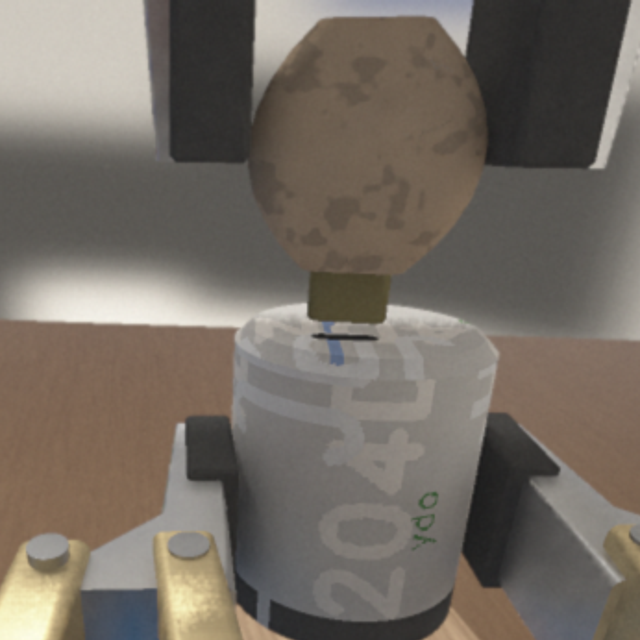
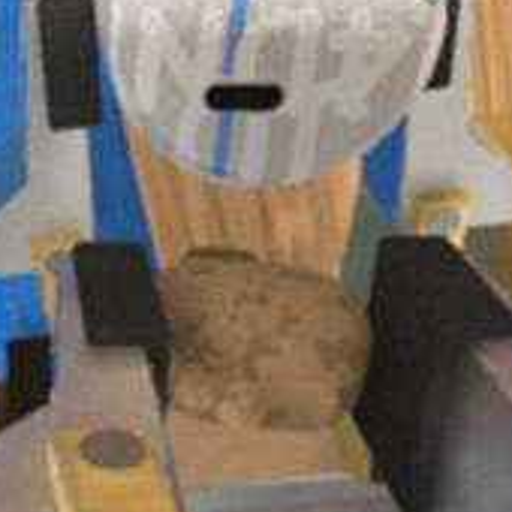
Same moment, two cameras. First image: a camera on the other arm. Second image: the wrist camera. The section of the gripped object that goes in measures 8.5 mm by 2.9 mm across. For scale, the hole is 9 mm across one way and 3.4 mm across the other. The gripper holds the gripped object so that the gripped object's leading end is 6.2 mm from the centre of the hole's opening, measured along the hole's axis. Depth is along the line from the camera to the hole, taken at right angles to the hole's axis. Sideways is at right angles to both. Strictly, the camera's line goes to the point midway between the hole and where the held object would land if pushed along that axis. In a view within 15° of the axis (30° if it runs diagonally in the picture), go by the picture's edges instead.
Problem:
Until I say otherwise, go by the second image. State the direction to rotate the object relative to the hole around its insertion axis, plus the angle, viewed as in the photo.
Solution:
counterclockwise, 4°
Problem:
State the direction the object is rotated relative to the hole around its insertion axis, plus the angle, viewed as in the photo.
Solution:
clockwise, 4°
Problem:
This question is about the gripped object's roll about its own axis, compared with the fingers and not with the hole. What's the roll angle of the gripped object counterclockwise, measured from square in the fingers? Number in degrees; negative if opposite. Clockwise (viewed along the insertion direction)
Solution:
-6
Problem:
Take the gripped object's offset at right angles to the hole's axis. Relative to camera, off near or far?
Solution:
Far
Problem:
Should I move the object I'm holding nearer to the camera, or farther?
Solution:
I should move it nearer.
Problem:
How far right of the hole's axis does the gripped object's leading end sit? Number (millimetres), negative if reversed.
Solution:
-10.3
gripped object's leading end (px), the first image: (345, 319)
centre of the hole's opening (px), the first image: (344, 337)
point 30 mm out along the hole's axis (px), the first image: (369, 85)
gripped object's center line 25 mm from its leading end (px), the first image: (372, 56)
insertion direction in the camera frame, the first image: [-0.01, 0.92, 0.40]
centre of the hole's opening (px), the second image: (244, 97)
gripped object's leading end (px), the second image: (219, 258)
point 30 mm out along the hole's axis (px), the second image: (318, 213)
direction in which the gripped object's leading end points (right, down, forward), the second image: [-0.03, -0.48, 0.87]
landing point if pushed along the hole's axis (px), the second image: (209, 234)
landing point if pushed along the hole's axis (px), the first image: (340, 374)
